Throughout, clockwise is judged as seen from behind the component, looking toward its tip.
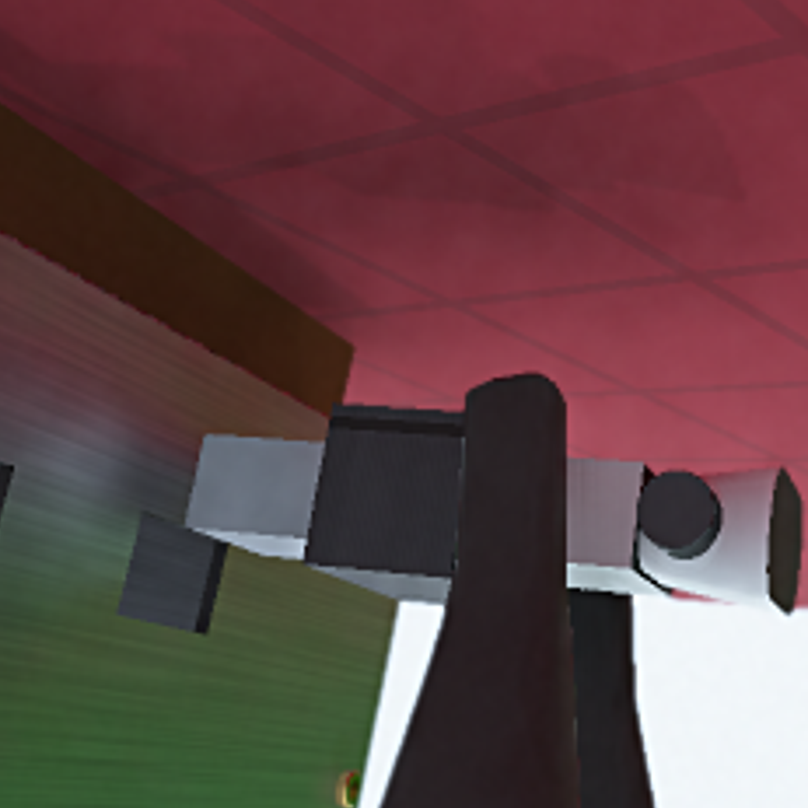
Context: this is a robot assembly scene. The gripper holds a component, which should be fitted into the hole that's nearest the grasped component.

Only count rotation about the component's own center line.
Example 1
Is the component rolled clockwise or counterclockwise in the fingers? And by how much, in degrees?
counterclockwise, 18°
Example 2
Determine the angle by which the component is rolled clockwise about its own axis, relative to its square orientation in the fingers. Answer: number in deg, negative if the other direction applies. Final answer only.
-18
